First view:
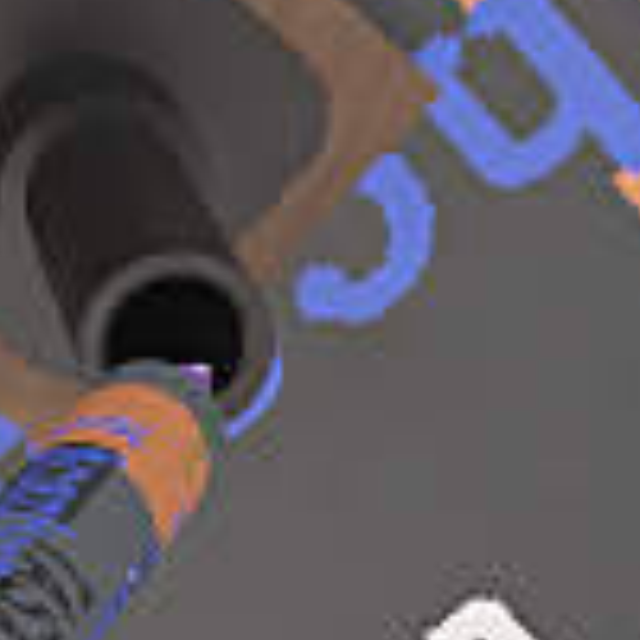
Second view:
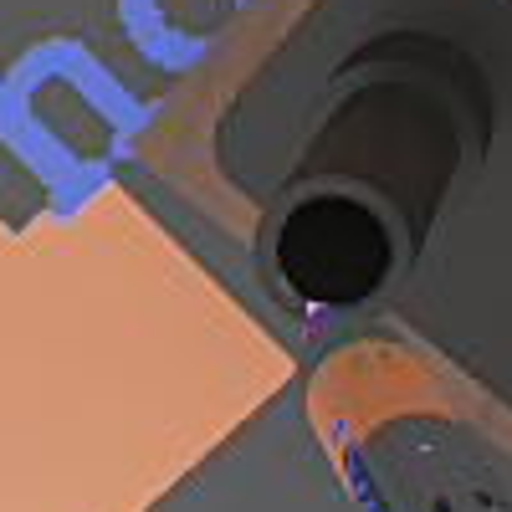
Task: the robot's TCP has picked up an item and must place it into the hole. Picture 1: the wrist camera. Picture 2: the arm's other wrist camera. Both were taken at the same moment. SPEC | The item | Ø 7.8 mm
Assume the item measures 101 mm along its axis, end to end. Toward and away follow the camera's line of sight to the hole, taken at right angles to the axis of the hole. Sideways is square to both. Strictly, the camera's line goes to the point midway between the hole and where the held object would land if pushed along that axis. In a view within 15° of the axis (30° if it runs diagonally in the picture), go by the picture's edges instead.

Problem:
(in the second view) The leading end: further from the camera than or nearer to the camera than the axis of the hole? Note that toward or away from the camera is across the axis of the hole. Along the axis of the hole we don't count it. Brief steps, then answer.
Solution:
The second view: leading end at (313, 307), hole at (332, 253)
The first view: leading end at (201, 371), hole at (177, 347)
Let g be the gap along the axis, d the offset away from the second view's camera, and s the offset to the right in the second view
s ≈ 0.7 mm
In the second view it looks 3.9 mm out along the axis: 0.29 g + 0.96 d - 0.01 s = 3.9
In the first view it looks 1.8 mm out along the axis: 0.31 g - 0.53 d - 0.79 s = 1.8
Solving: g = 9.6 mm, d = 1.2 mm
So: Further
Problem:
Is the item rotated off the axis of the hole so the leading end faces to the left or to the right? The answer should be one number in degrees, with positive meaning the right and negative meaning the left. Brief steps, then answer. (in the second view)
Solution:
Leading end at (313, 307)
30 mm back along its center line: (404, 456)
If it were straight, that would be at (238, 445)
The difference has a component of 151.4 px to the right
At about 16.89 px/mm, that's 151.4 / 16.89 = 9.0 mm
Its tail end leans asin(9.0 / 30) = 17° that way, so its leading end points to the left
So: -17
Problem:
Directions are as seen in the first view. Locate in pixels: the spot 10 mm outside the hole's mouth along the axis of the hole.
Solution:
(200, 396)
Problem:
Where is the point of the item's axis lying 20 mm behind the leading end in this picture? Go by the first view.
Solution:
(129, 461)
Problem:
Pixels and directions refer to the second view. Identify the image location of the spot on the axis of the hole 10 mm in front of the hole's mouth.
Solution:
(312, 289)
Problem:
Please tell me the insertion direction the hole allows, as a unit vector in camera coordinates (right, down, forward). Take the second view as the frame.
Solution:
[-0.01, -0.25, 0.97]
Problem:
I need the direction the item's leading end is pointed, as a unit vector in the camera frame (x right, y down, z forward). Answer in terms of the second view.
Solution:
[-0.33, -0.28, 0.90]
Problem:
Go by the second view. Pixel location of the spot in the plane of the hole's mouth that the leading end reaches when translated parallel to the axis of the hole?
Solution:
(332, 272)
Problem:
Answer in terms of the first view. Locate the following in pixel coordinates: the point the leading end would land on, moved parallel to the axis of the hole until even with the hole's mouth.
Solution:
(178, 324)
